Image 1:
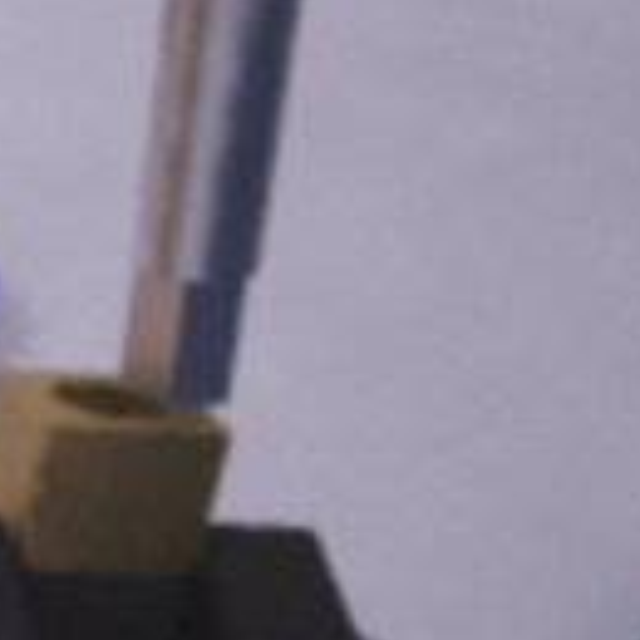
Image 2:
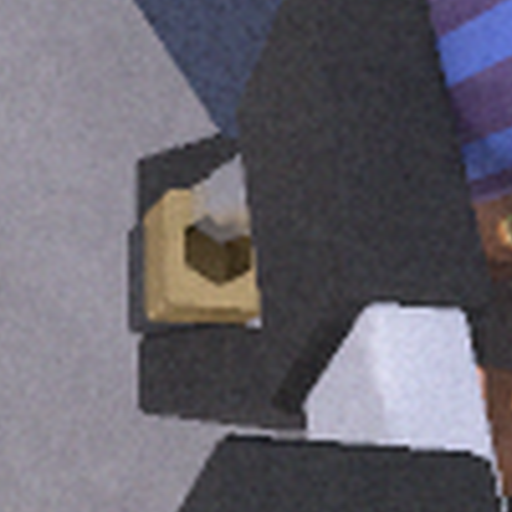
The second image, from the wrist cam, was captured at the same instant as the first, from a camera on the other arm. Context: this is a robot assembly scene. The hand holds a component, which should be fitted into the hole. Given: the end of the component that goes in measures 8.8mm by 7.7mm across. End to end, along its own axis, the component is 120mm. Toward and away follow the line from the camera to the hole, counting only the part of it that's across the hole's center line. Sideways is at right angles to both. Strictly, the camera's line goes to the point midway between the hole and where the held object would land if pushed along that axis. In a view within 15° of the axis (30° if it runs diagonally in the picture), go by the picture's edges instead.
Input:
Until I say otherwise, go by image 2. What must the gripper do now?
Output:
Tilt the component's back end 6.1° toward the top of the picture, pivoting on its tip. Move the component 4.9 mm toward the bottom of the picture. Then push it straight in.
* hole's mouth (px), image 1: (108, 399)
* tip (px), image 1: (175, 392)
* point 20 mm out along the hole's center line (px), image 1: (170, 136)
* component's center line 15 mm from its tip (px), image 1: (203, 197)
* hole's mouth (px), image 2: (218, 249)
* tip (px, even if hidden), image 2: (220, 208)
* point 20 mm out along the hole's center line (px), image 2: (263, 212)
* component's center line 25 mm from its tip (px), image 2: (279, 180)
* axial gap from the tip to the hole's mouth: 0.9 mm
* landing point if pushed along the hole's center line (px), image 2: (218, 209)
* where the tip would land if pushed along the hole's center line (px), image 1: (172, 403)
